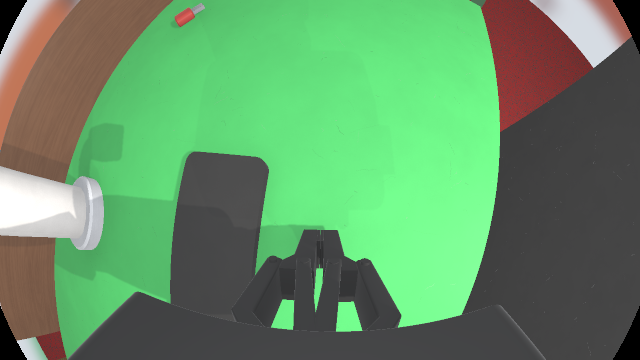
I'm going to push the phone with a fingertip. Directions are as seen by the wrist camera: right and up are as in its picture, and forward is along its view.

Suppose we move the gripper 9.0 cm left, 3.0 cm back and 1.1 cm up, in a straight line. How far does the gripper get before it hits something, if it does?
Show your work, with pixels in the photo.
Path of the gripper's tip: (320, 243) to (176, 231)
Height above the table: 0.5 cm to 3.8 cm
Nothing is in the way.
Answer: All the way

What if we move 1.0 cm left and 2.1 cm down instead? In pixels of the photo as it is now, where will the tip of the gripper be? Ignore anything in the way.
(306, 271)

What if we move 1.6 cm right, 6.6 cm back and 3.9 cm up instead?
(364, 191)
